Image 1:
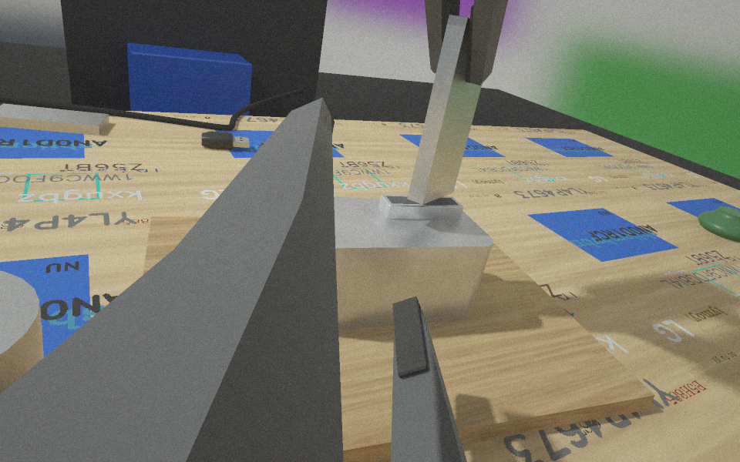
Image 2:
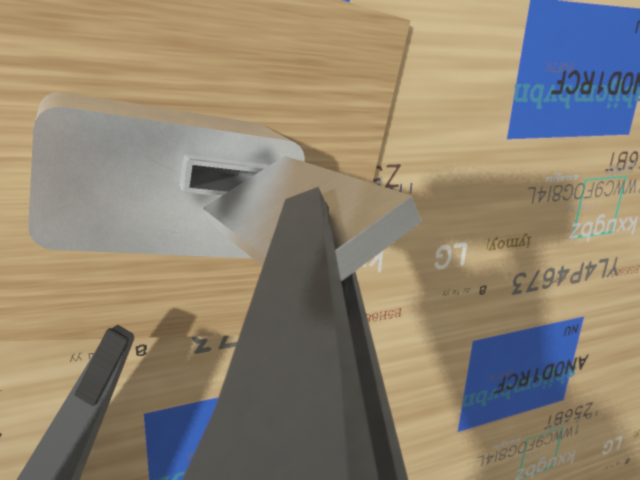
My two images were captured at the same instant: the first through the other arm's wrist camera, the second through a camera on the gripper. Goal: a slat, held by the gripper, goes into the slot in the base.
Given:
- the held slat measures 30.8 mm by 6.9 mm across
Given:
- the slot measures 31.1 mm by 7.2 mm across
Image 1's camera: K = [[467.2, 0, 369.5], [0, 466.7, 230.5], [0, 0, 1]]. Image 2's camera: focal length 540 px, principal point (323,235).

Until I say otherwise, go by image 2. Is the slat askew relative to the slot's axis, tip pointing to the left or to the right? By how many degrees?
4° left
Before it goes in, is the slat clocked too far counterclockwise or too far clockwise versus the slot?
counterclockwise
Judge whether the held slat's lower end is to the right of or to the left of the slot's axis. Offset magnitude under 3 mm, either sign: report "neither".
neither
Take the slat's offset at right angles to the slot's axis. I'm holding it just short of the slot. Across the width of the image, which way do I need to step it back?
To the left.
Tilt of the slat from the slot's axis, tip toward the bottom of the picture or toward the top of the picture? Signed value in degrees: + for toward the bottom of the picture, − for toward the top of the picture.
5
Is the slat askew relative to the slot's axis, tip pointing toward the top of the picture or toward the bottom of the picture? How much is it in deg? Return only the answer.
5° down
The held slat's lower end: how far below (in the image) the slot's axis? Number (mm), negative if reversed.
2
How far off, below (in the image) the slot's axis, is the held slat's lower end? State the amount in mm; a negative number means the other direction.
2
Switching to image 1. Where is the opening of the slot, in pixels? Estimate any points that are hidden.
(422,200)
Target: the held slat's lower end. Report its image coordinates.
(431,196)
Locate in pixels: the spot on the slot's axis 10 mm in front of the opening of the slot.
(428,178)
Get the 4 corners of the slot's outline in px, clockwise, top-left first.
(385,195), (451,198), (459,205), (392,203)
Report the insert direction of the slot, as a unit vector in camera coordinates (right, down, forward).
[-0.18, 0.88, 0.45]
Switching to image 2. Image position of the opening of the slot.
(240,181)
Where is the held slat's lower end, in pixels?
(249,190)
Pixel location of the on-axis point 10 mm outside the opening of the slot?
(249,190)
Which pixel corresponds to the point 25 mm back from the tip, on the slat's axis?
(281,207)
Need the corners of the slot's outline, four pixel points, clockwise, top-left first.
(192,164), (288,175), (284,197), (189,187)
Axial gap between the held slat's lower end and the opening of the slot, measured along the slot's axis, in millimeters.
3 mm
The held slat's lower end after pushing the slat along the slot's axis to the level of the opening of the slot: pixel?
(246,188)
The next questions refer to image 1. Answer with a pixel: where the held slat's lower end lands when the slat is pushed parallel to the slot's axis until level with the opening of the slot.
(429,202)
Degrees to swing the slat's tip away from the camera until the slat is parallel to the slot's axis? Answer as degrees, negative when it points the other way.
6
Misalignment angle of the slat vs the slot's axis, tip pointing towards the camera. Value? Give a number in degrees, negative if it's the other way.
6
